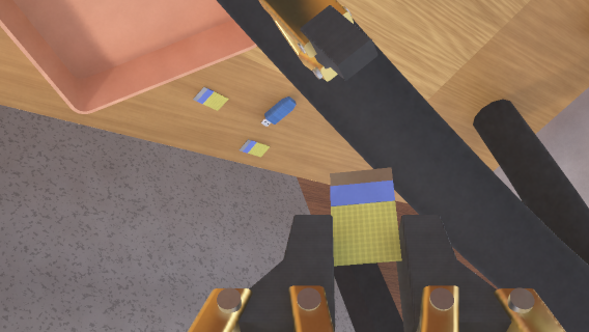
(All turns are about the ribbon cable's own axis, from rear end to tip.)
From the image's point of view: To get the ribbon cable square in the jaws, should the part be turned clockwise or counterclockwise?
clockwise
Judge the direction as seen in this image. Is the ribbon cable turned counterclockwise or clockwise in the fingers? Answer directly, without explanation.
counterclockwise
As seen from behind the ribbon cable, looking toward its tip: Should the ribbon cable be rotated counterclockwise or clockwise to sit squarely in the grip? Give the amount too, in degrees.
clockwise, 9°
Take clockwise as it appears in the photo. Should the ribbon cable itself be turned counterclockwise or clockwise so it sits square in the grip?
clockwise
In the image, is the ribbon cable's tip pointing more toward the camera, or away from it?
away
